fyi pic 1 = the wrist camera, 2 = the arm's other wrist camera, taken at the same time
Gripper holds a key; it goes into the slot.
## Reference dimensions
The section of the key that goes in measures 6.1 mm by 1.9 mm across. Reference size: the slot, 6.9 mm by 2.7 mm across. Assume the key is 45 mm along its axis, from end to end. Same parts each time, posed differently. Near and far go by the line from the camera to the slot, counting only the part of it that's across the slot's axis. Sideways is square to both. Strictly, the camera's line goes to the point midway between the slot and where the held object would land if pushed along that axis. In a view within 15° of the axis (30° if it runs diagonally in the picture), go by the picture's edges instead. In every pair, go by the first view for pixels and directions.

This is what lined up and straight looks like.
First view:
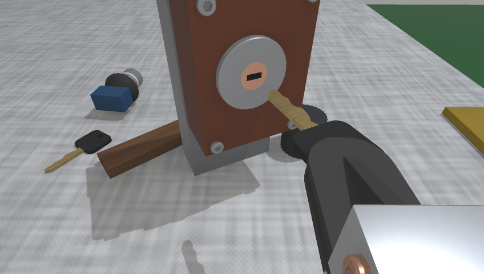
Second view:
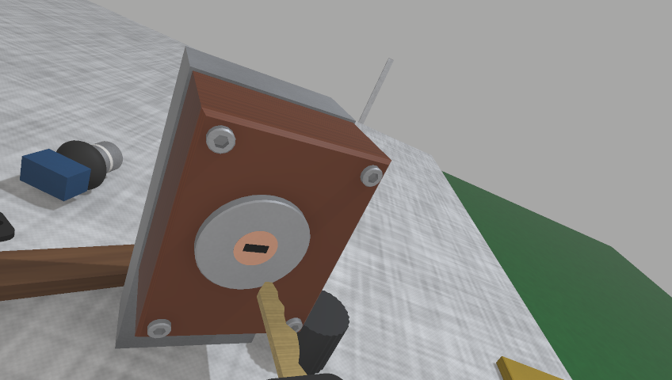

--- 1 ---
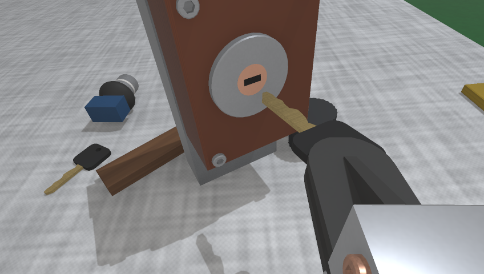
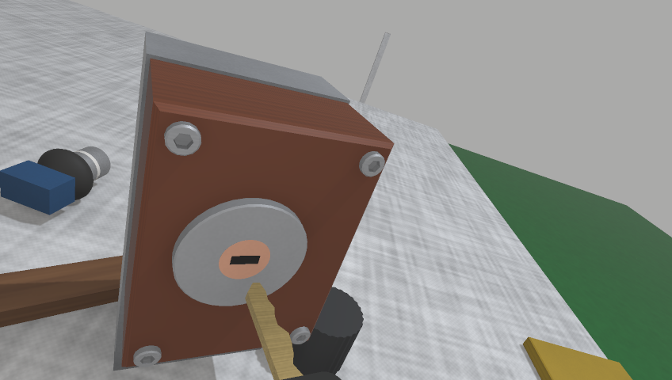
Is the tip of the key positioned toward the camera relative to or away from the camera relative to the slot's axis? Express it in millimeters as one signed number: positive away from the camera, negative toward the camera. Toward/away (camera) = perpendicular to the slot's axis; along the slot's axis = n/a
6.2
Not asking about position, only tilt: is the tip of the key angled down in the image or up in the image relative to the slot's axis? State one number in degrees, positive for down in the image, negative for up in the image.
2
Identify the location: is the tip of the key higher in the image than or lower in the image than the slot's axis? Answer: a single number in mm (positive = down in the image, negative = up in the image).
1.1
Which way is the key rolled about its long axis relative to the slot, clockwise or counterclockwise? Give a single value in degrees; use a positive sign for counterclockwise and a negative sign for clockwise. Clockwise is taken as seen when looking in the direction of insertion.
-5
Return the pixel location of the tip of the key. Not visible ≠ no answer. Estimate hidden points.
[264, 94]

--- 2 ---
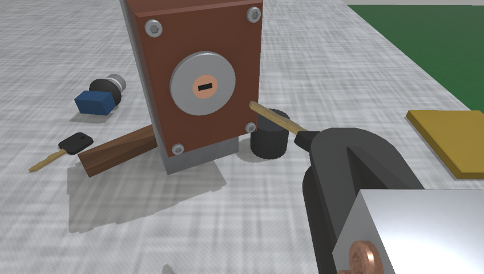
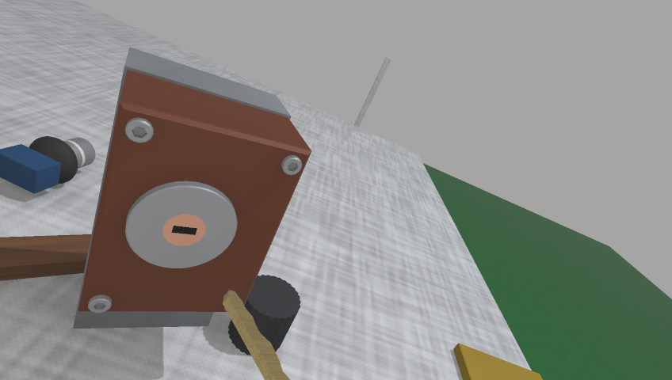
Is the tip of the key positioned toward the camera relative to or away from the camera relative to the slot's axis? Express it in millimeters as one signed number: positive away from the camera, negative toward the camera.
-4.1
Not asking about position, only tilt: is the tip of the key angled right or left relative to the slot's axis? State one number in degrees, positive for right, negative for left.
-14
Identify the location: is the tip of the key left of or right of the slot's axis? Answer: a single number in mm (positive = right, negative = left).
9.9
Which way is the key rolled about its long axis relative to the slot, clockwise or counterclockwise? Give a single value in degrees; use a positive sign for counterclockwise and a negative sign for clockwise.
-27
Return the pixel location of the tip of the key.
[251, 103]

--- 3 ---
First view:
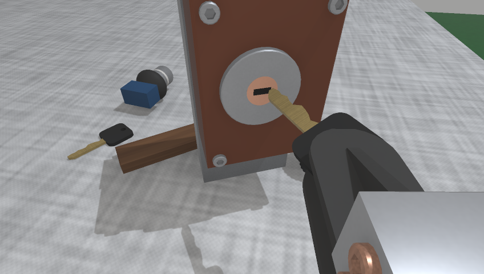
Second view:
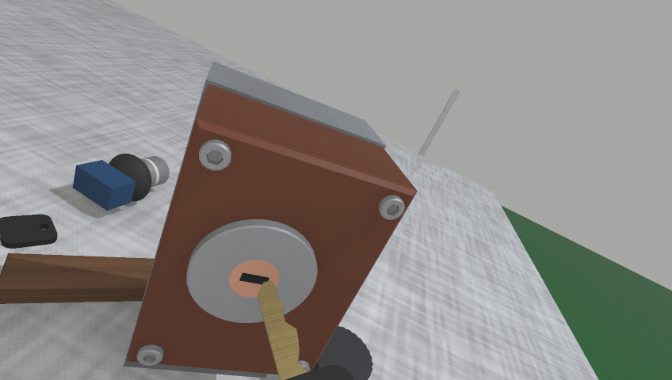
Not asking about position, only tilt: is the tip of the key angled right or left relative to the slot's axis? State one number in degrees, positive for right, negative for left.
-9
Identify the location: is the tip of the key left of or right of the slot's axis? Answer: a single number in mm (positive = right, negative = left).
2.8
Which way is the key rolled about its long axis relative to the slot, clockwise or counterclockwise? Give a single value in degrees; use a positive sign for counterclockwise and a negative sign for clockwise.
22
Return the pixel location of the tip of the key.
[271, 91]

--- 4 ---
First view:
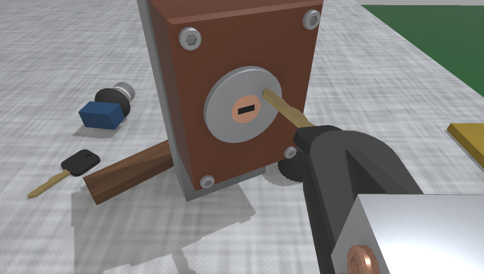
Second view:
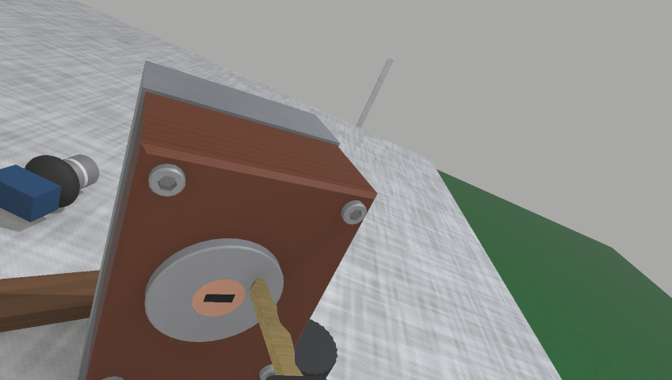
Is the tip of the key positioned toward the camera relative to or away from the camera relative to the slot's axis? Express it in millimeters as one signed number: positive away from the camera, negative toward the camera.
-0.1
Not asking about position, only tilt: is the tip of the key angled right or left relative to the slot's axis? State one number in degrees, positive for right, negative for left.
-2
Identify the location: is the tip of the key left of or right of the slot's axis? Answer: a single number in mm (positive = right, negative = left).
9.7
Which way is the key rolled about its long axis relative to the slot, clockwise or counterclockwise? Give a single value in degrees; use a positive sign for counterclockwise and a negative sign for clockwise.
-17
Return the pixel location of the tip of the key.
[265, 90]
